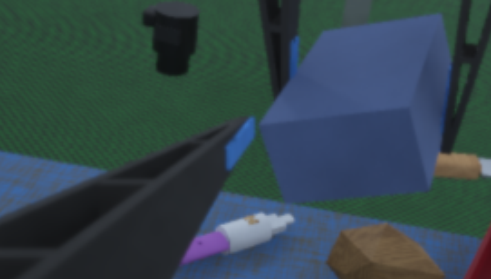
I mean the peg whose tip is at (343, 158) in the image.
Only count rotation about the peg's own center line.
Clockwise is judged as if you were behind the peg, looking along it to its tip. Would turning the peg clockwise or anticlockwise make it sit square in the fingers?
Anticlockwise

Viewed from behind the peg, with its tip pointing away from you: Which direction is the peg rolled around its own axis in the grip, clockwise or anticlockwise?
Clockwise
